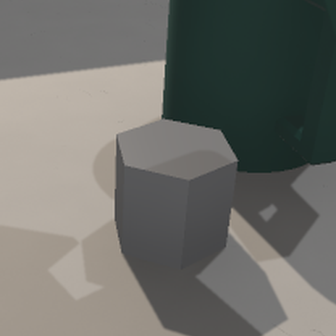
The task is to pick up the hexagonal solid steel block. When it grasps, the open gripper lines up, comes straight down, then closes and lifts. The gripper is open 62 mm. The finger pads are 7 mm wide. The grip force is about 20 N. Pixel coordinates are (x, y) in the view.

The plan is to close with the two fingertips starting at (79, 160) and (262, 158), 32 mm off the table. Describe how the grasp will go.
It's held firmly, and lifts cleanly.
